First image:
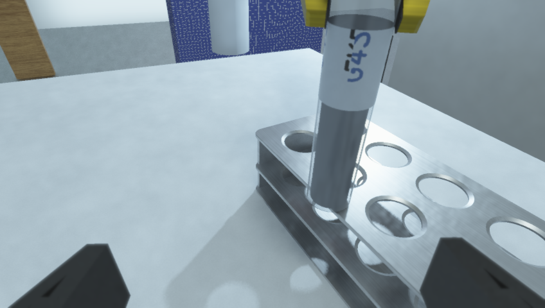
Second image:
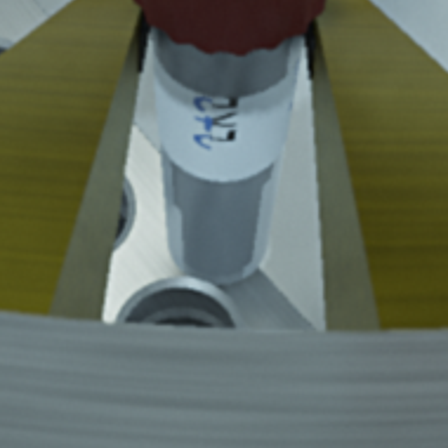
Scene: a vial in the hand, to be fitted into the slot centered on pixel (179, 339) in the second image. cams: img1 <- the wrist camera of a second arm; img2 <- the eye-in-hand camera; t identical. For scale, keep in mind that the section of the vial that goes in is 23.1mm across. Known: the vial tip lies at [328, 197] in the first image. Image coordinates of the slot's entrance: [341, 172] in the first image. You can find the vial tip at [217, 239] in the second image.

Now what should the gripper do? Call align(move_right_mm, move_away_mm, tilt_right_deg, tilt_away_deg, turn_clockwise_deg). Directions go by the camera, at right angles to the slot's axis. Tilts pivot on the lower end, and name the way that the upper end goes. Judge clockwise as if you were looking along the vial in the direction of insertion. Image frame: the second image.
align(-9.0, -23.7, 0, -3, 0)
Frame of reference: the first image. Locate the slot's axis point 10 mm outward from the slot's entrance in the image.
[344, 158]
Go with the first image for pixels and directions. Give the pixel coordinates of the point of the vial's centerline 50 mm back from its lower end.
[343, 115]
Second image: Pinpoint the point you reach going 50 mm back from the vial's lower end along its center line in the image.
[222, 143]
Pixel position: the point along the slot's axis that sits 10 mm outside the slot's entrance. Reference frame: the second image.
[177, 329]
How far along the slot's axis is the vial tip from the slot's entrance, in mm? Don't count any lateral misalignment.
0.6 mm
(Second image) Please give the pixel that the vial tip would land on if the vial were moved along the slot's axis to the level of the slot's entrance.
[217, 240]
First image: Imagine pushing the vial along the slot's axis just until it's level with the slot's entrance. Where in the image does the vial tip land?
[327, 197]
